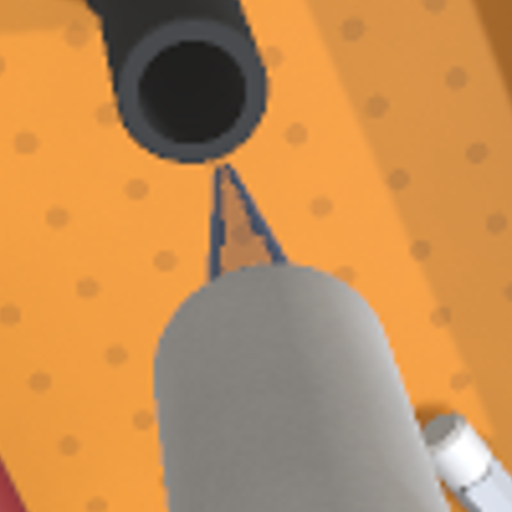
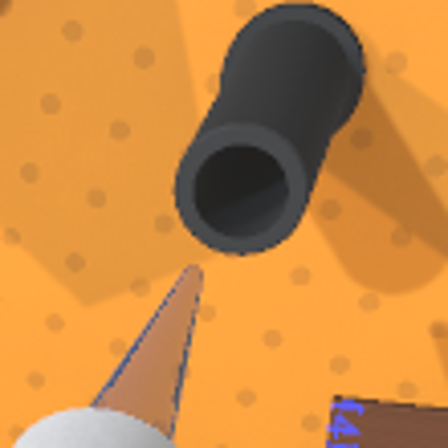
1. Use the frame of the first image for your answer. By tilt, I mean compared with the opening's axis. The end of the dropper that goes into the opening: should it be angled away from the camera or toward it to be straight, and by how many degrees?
Toward the camera, 3.7°
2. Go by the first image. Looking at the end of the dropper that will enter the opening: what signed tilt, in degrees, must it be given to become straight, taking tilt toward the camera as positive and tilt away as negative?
3.7°
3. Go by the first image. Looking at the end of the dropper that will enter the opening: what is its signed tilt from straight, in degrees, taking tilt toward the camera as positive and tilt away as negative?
-3.7°
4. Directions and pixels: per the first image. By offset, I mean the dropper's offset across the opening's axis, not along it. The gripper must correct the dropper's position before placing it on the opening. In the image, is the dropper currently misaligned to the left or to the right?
To the right
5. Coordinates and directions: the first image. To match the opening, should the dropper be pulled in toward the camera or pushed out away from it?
Pushed out
